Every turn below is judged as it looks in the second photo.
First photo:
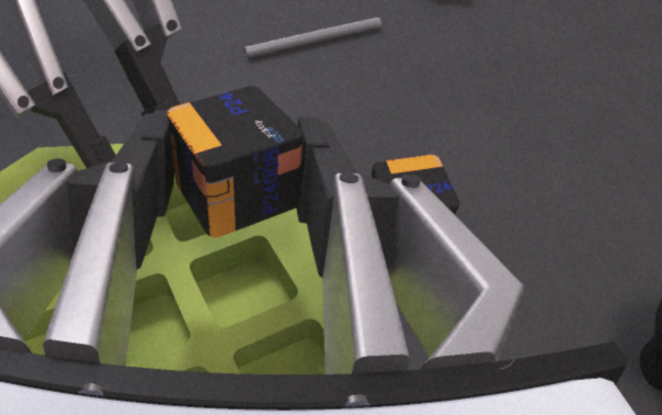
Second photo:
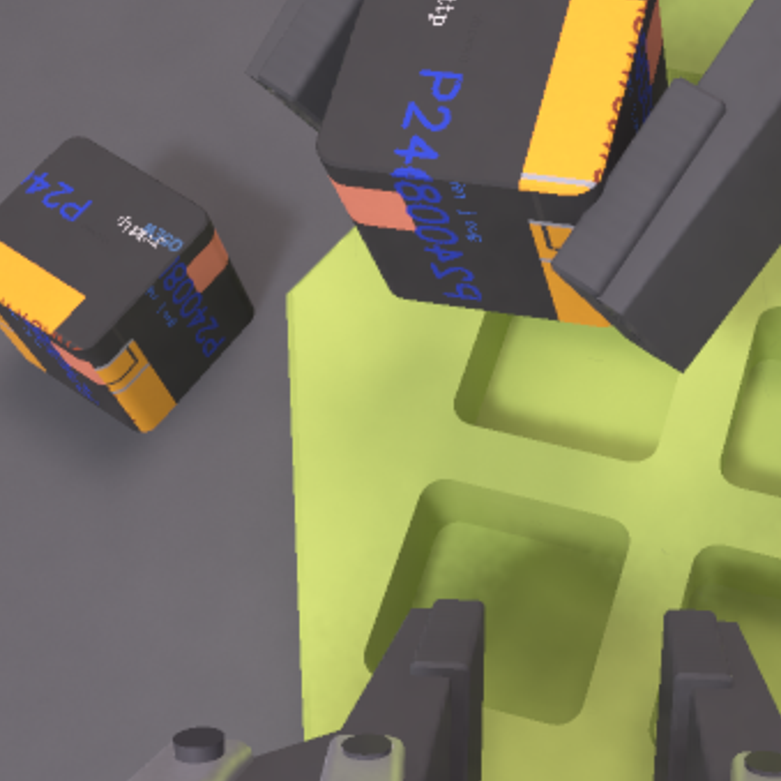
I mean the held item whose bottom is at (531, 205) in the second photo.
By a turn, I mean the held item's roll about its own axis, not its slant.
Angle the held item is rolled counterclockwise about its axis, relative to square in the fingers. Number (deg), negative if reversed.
27
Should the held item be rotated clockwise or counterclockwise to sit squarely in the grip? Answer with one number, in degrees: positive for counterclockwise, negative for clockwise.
-27
